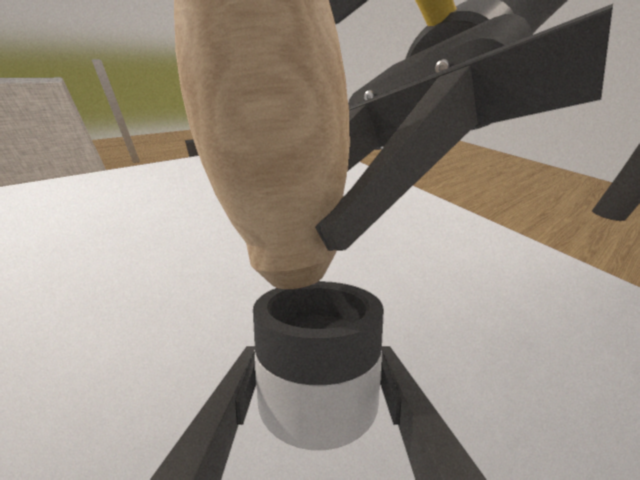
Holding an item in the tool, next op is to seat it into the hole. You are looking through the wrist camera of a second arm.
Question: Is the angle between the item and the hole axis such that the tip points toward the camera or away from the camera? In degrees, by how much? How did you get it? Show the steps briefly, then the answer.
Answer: If it were straight, the item would be seen about 71° from end-on
It's seen about 69° from end-on
Its rear end leans 71 - 69 = 2° toward the camera, so its tip points away from the camera
So: Away, 2°
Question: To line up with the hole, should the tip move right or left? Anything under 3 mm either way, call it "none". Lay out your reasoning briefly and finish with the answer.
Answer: Tip at (297, 277), hole at (318, 302)
Gap along the axis ≈ 8.1 mm
Pushed straight in, it lands at (297, 301)
Its miss has a component of 20.4 px left
Scale that way ≈ 3.18 px/mm
Offset = 20.4 / 3.18 = 6.4 mm
So: Right
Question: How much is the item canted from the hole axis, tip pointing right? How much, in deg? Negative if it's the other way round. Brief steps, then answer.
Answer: Tip at (297, 277)
50 mm back along its center line: (269, 100)
If it were straight, that would be at (294, 102)
The difference has a component of 25.0 px left
At about 3.75 px/mm, that's 25.0 / 3.75 = 6.7 mm
Its rear end leans asin(6.7 / 50) = 8° that way, so its tip points right
So: 8
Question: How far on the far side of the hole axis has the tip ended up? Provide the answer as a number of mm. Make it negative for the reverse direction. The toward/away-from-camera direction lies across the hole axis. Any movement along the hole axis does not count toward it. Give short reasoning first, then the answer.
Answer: Tip at (297, 277), hole at (318, 302)
Gap along the axis ≈ 8.1 mm
Pushed straight in, it lands at (297, 301)
Its miss has a component of 1.2 px away from the camera
Scale that way ≈ 1.33 px/mm
Offset = 1.2 / 1.33 = 0.9 mm
So: 0.9
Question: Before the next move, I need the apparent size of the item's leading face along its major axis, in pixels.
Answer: 55 px
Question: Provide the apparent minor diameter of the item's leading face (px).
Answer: 19 px
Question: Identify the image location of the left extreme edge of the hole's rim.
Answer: (270, 303)
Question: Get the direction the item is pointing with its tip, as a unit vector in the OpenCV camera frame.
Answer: [0.13, 0.96, 0.24]
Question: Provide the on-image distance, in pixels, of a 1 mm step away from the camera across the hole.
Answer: 1.4
